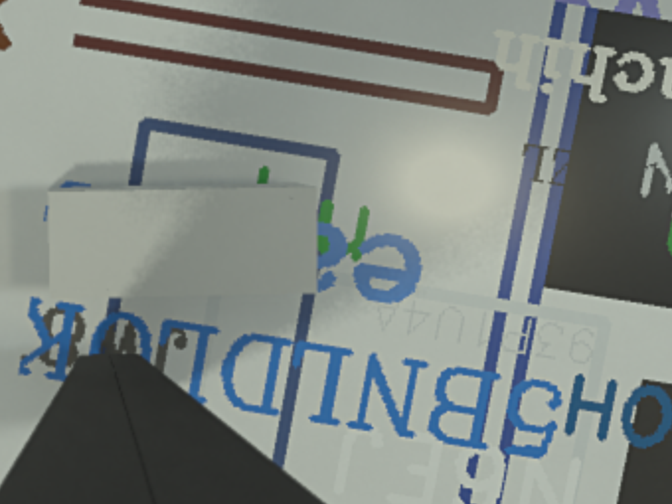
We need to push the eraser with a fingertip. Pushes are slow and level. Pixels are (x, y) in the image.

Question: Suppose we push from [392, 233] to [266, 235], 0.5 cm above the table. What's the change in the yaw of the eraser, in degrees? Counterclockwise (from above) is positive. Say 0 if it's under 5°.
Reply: 0
